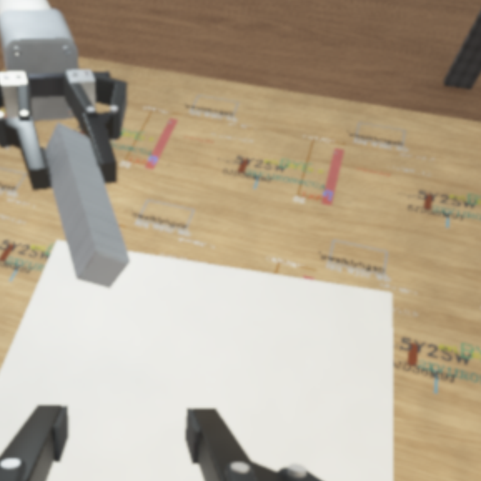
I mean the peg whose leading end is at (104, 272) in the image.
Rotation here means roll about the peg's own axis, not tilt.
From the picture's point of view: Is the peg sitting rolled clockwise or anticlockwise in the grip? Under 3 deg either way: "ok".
clockwise
